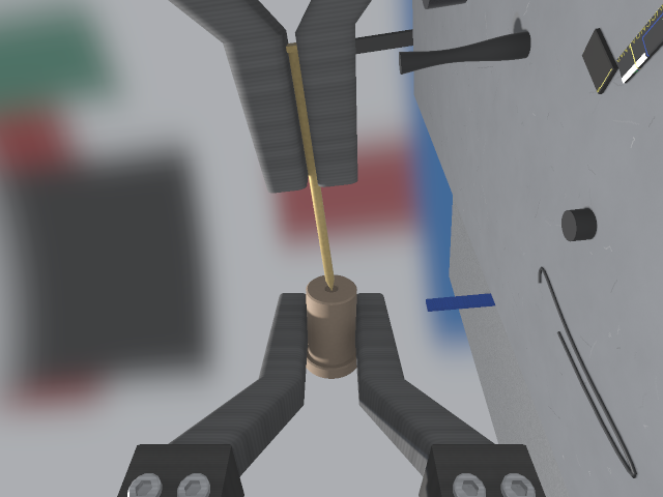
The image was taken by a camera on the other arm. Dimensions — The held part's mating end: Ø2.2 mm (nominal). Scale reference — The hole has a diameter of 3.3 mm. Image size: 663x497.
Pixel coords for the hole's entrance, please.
(331, 287)
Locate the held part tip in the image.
(331, 290)
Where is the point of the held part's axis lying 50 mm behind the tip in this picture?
(298, 78)
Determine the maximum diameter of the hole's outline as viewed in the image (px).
13 px
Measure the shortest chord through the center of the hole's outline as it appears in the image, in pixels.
8 px
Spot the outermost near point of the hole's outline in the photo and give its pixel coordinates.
(331, 291)
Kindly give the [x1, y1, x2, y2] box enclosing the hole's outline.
[325, 284, 337, 291]
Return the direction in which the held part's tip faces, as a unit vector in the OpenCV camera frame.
[0.12, 0.84, 0.53]
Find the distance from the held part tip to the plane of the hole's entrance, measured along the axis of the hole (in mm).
0 mm
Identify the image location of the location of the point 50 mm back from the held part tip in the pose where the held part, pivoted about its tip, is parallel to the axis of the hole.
(331, 74)
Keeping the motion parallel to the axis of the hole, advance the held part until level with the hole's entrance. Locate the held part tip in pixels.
(331, 290)
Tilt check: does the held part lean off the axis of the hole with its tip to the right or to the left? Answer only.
Right
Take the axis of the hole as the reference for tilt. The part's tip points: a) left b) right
b
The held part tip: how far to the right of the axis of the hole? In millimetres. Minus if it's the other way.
0
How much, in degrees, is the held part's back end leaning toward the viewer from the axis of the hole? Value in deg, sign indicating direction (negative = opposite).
2.1
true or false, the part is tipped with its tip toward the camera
false
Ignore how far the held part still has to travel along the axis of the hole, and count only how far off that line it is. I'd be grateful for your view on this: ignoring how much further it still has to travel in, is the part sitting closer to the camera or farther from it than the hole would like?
closer
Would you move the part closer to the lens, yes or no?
No
